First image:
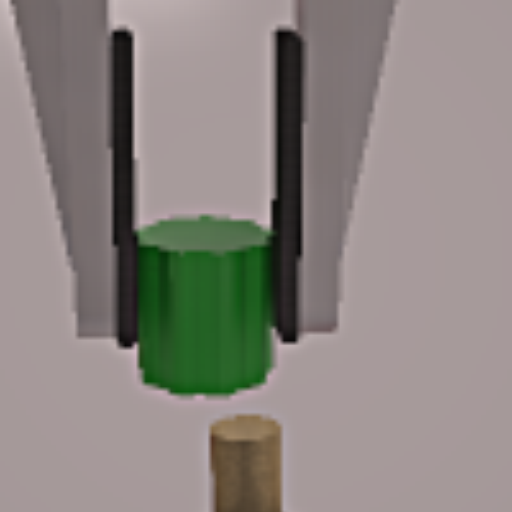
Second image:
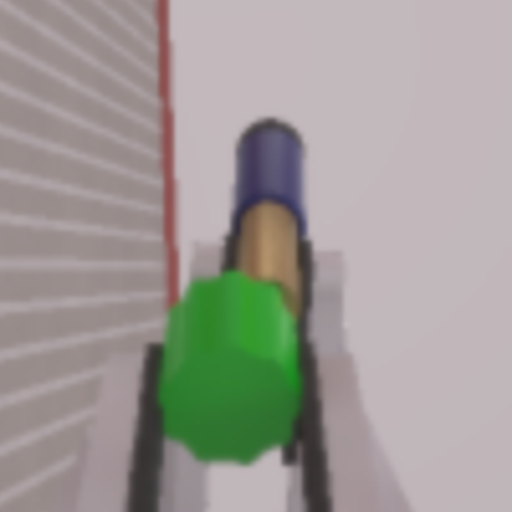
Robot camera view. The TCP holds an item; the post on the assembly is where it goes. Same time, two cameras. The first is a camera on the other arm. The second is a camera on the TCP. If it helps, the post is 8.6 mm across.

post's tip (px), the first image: [245, 427]
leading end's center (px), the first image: [205, 372]
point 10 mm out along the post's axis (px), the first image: [242, 347]
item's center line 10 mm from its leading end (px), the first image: [204, 292]
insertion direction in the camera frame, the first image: [0.03, 0.97, 0.23]
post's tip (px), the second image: [266, 308]
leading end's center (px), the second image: [230, 326]
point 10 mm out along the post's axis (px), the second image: [265, 346]
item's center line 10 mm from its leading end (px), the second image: [229, 371]
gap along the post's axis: 7 mm
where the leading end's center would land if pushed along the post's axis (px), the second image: [232, 301]
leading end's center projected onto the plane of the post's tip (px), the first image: [207, 426]
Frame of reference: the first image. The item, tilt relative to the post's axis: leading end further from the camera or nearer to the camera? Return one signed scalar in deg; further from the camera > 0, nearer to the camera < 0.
3
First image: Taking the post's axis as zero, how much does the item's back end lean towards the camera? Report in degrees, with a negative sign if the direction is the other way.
3
